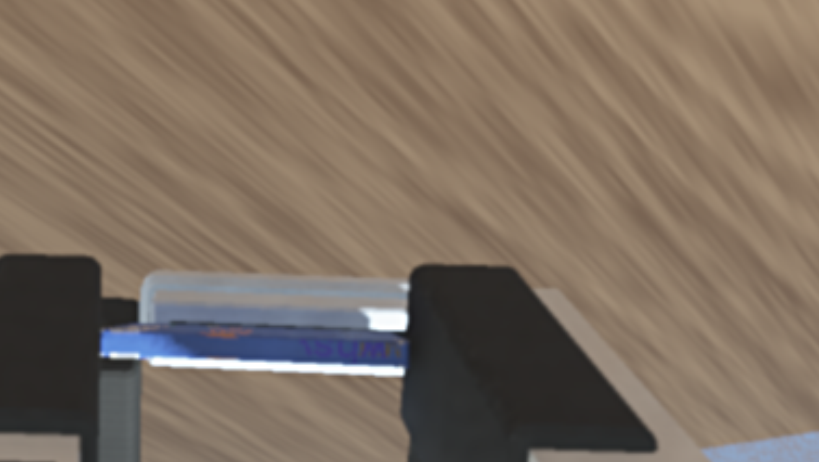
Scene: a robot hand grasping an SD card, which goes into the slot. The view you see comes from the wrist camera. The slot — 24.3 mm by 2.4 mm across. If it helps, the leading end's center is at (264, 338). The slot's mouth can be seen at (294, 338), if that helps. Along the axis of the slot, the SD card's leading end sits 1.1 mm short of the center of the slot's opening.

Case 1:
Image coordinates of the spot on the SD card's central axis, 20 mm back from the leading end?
(257, 344)
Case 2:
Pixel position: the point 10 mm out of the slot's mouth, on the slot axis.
(301, 349)
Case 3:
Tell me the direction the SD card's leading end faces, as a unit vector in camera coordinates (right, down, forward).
[0.18, 0.08, 0.98]
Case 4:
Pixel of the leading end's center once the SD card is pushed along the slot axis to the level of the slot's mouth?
(263, 336)
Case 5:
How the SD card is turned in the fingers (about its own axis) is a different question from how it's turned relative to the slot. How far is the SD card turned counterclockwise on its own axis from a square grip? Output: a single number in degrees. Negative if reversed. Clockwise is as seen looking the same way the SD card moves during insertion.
0
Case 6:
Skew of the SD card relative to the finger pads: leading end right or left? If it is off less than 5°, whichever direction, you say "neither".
Right
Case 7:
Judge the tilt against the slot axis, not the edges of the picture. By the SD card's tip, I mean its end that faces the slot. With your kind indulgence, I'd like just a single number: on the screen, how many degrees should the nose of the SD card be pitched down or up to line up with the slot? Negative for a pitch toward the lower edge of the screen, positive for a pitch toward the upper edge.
+4°
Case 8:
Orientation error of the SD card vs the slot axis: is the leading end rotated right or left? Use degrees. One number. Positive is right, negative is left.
4
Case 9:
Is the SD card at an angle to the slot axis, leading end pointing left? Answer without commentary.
No
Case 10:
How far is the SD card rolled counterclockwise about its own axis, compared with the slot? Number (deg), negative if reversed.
0
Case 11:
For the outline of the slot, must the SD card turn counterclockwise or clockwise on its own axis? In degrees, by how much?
0°
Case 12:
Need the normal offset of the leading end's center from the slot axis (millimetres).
3
